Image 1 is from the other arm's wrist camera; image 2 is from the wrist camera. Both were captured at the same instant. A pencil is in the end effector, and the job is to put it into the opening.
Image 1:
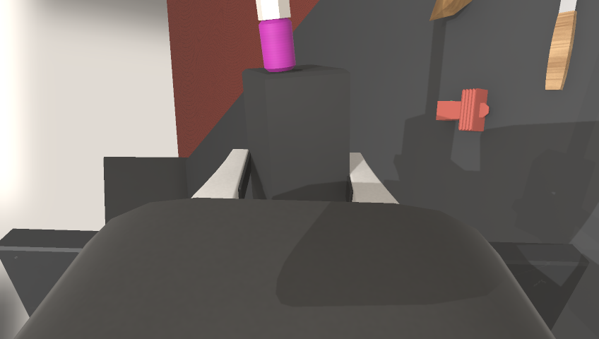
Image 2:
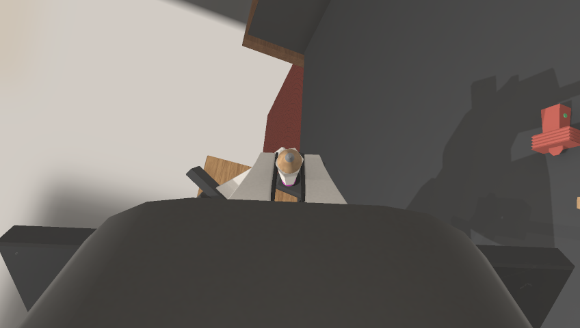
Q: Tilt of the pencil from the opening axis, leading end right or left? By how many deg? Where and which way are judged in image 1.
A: right, 4°
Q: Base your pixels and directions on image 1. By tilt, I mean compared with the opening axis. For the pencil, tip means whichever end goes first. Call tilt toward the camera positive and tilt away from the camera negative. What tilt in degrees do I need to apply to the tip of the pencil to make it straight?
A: +3°
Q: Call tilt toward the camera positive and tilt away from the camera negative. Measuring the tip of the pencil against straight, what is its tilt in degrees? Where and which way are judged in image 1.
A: -3°
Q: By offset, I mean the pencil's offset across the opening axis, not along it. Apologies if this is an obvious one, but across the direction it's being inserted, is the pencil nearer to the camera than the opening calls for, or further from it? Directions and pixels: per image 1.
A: nearer
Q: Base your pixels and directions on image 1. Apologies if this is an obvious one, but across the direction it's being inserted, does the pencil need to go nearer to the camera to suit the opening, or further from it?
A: further
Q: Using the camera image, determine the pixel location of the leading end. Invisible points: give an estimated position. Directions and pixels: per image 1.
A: (280, 69)
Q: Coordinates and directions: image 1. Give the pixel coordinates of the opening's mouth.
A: (285, 70)
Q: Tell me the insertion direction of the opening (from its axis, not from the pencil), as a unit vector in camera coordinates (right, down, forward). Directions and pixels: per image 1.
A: [0.04, 0.94, 0.34]
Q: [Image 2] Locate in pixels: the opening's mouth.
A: (293, 178)
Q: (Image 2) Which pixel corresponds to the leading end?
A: (288, 179)
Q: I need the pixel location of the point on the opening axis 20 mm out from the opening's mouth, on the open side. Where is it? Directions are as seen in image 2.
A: (296, 176)
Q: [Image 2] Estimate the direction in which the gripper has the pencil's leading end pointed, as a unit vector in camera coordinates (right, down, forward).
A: [-0.01, 0.09, 1.00]
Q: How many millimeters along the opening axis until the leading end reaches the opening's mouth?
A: 0 mm
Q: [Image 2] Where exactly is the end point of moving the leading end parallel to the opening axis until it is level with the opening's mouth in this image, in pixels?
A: (288, 179)
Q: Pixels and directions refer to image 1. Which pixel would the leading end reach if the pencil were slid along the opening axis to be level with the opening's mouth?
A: (280, 71)
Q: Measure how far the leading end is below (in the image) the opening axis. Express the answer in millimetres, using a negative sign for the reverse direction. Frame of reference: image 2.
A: +1
